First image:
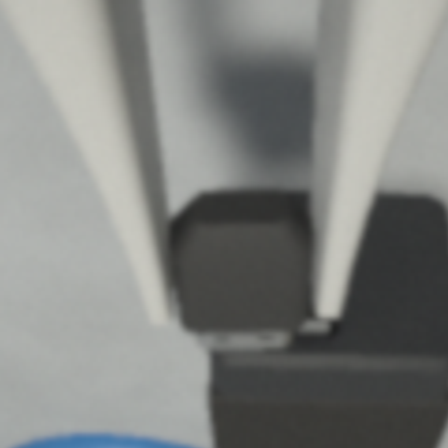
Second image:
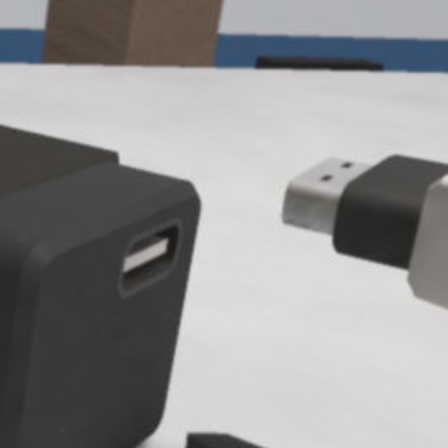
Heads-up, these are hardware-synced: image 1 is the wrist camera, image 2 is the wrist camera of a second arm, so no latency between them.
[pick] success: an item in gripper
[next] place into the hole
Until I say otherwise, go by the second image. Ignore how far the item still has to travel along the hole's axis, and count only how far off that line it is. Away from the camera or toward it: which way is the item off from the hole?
away

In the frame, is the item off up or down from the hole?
up
